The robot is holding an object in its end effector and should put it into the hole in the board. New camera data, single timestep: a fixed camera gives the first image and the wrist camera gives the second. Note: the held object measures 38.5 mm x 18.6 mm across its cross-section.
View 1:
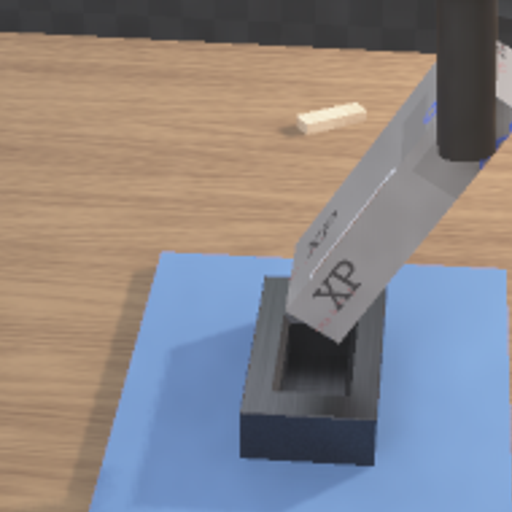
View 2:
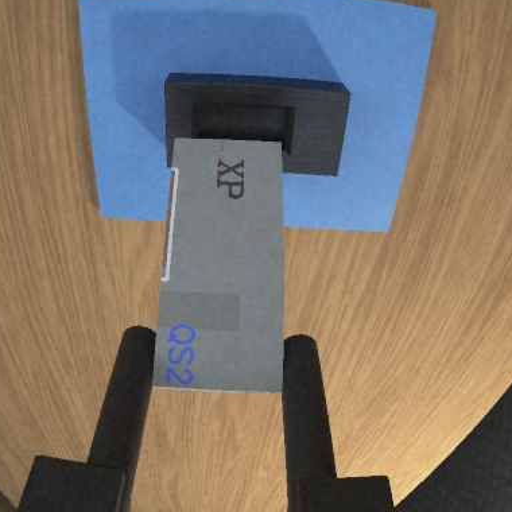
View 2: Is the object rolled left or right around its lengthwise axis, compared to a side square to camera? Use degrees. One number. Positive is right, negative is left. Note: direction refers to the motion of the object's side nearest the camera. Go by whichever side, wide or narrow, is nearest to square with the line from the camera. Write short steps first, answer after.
Across its tip, its midline runs from (176, 151) to (278, 155)
Square to the camera, that would run from (176, 151) to (278, 155)
So it's rolled about 0°
Answer: 0

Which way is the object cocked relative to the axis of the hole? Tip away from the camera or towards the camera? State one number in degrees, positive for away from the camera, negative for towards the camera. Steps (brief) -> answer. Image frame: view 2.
If it were straight, the object would be seen about 25° from end-on
It's seen about 57° from end-on
Its back end leans 57 - 25 = 32° away from the camera, so its tip points towards the camera
Answer: -32

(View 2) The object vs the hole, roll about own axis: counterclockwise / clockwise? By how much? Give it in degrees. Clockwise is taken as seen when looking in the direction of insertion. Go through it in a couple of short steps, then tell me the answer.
Across its tip, its midline runs from (176, 151) to (278, 155)
Matched to the hole, that would run from (176, 151) to (278, 155)
So it's rolled about 0°
Answer: 0°

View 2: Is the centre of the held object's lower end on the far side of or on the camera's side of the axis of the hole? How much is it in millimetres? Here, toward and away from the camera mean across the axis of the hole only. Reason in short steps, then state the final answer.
View 2: tip at (227, 153), hole at (242, 129)
View 1: tip at (316, 292), hole at (316, 353)
Let g be the gap along the axis, d the offset away from view 2's camera, and s the offset to the right in view 2
s ≈ -6.0 mm
In view 2 it looks 8.8 mm out along the axis: 0.37 g + 0.93 d + 0.04 s = 8.8
In view 1 it looks 17.8 mm out along the axis: 0.84 g - 0.01 d + 0.55 s = 17.8
Solving: g = 25.1 mm, d = -0.3 mm
Answer: 0.3 mm to the camera's side
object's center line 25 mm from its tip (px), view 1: (365, 231)
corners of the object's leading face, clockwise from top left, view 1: (295, 244), (346, 275), (338, 343), (284, 311)
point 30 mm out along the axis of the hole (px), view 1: (318, 268)
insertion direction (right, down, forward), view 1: [0.01, 0.79, 0.61]
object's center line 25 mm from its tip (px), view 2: (225, 212)
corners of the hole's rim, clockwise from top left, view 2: (196, 106), (290, 111), (286, 152), (196, 148)
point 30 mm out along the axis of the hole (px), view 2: (243, 159)
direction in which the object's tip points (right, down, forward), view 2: [0.06, -0.93, 0.36]
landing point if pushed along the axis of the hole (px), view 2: (228, 128)
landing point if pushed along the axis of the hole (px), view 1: (314, 364)
